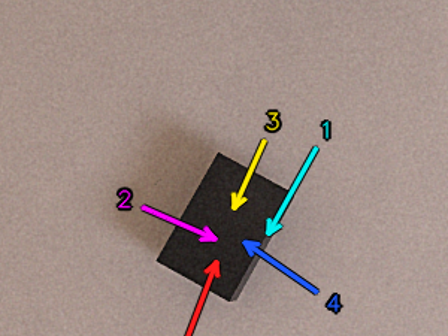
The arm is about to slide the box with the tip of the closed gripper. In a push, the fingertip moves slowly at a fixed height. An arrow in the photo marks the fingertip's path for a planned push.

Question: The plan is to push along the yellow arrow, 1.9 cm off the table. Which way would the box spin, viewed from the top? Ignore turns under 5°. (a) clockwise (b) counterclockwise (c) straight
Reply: c
